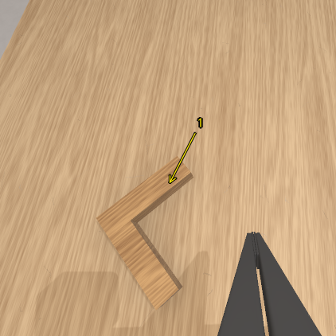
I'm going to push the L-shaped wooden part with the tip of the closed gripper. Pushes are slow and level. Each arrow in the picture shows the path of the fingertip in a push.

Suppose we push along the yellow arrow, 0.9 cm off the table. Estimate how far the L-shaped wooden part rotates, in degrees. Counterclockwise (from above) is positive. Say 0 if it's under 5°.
0
